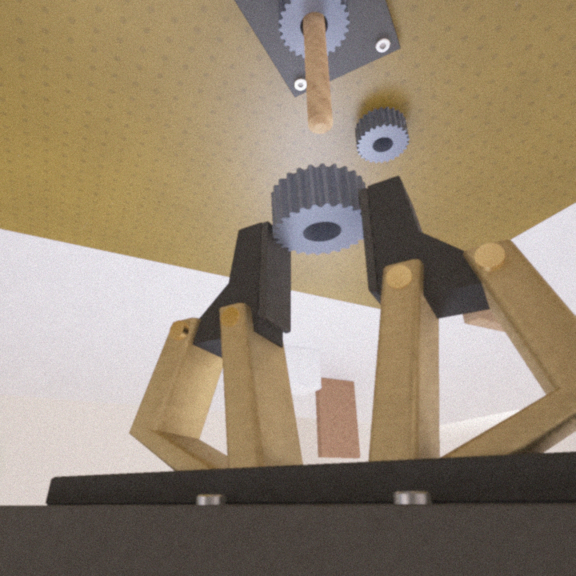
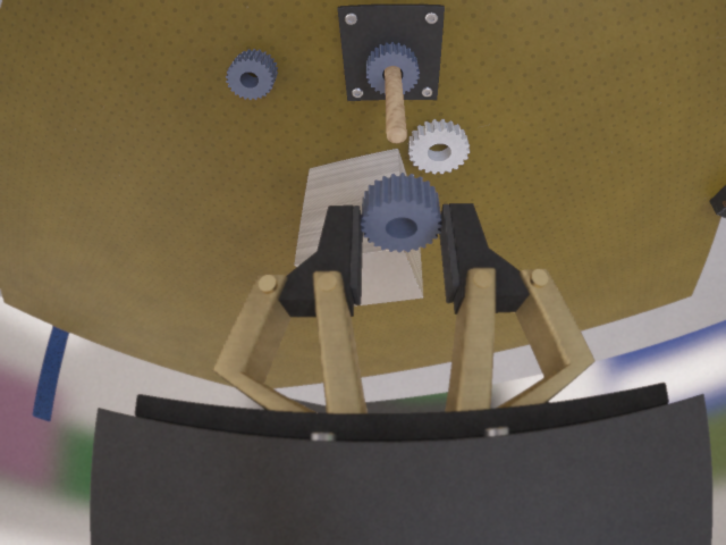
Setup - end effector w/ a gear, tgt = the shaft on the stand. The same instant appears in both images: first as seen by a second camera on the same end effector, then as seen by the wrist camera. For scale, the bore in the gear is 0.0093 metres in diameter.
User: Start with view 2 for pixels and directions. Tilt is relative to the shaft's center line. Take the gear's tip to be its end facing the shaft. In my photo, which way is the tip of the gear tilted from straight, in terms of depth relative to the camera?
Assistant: Away from the camera
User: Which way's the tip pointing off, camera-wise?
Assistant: Away from the camera.
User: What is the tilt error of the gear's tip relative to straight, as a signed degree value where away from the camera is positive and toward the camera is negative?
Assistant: +4°
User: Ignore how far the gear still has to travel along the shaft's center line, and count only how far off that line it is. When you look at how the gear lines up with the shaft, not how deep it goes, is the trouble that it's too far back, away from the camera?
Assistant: Yes
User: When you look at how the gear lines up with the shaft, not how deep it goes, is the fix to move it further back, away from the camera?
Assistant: No
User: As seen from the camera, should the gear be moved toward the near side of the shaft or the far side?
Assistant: near
